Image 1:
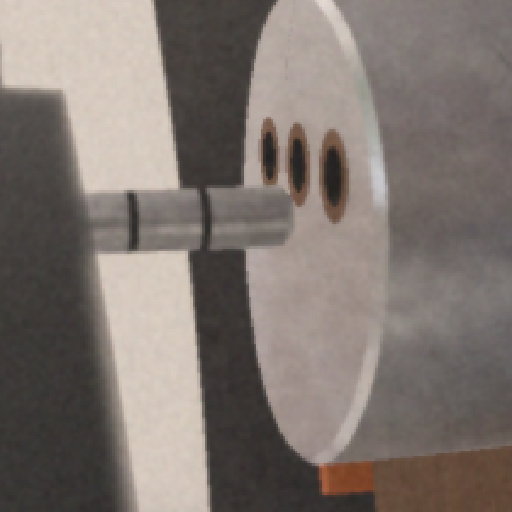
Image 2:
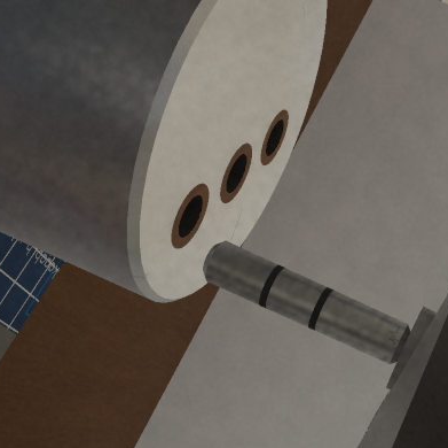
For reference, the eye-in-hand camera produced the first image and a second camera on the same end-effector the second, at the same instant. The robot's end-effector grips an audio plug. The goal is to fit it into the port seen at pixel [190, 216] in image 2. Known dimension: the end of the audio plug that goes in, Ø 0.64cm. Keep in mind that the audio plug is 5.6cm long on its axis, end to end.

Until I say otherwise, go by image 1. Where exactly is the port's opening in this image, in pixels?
(333, 176)
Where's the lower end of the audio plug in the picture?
(288, 215)
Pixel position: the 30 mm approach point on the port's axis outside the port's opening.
(77, 185)
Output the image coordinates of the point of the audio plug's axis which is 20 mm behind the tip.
(101, 222)
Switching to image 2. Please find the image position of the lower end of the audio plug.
(211, 258)
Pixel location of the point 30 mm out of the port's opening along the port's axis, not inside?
(369, 298)
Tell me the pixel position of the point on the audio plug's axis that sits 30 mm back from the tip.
(404, 347)
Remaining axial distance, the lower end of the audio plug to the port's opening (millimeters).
8.2 mm
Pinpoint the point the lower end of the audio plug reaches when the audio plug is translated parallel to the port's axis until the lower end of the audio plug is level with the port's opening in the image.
(156, 233)
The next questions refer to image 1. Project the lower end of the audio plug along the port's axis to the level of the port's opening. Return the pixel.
(361, 212)
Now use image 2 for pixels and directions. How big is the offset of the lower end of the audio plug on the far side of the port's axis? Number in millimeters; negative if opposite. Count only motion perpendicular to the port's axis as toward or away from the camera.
-9.0
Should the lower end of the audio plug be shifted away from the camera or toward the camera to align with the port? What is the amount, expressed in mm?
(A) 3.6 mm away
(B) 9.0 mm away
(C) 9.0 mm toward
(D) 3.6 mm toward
B
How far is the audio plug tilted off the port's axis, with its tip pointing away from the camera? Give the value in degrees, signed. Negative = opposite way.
0
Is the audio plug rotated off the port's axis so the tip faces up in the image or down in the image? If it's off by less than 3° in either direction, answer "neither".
neither
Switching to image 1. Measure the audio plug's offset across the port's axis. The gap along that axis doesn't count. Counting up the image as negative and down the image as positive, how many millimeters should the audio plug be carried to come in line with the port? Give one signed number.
-4.1 mm
